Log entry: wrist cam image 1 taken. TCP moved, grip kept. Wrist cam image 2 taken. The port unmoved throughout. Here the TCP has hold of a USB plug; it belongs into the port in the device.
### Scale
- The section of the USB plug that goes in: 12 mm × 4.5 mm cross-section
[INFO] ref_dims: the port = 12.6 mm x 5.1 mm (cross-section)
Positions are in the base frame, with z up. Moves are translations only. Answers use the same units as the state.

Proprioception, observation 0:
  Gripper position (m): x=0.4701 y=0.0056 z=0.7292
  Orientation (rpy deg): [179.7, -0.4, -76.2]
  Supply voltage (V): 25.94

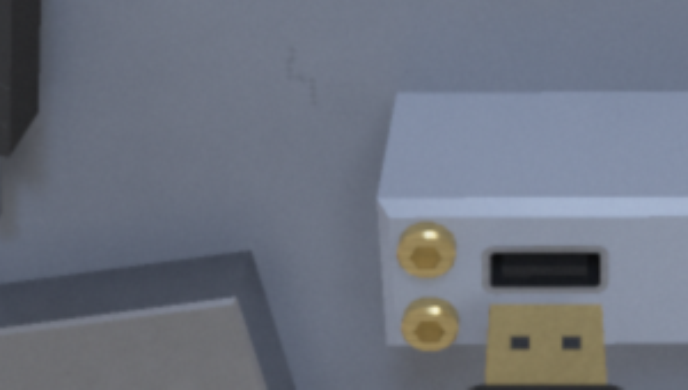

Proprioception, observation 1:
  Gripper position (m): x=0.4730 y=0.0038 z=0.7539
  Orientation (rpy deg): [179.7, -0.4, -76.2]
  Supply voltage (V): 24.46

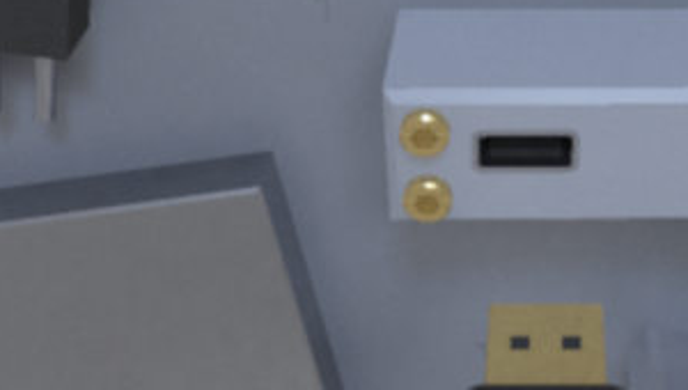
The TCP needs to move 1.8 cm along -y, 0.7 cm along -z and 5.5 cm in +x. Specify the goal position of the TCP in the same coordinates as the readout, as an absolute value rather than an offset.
x=0.5280 y=-0.0142 z=0.7469
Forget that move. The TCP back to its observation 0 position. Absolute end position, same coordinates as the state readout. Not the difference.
x=0.4701 y=0.0056 z=0.7292
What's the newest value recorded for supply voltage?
24.46 V
